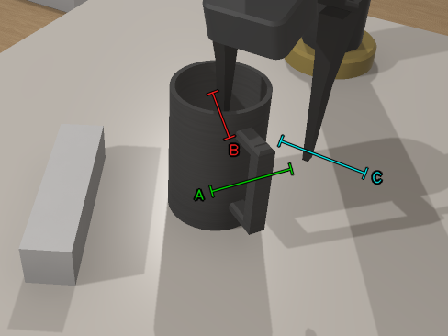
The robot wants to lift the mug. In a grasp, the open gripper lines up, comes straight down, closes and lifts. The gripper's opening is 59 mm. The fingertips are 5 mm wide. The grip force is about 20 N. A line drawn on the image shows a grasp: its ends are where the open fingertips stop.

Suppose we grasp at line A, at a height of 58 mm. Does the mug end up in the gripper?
Yes
